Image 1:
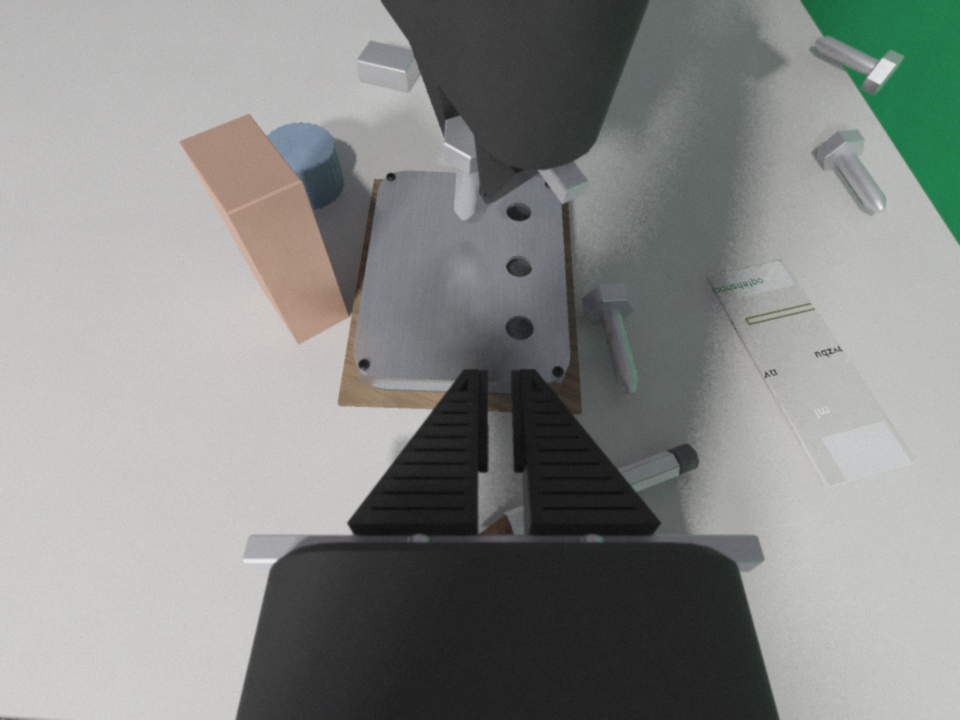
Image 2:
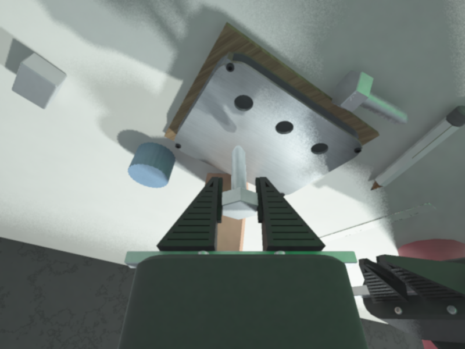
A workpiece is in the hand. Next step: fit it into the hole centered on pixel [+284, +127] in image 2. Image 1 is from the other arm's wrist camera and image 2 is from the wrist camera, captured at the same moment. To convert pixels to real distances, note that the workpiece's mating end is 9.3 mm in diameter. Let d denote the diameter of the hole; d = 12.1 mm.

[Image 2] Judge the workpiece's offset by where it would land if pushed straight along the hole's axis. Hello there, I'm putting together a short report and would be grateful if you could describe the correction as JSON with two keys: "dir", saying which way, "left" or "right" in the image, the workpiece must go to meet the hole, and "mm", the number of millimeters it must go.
{"dir": "right", "mm": 30.1}

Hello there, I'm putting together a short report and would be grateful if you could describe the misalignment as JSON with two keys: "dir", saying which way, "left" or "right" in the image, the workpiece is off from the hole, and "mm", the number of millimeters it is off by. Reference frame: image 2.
{"dir": "left", "mm": 30.1}

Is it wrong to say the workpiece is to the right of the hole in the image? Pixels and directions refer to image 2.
Yes

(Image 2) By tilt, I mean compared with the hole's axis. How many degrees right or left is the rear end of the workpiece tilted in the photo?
7° right.

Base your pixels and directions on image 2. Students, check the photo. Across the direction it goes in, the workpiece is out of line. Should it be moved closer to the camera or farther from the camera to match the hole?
Closer
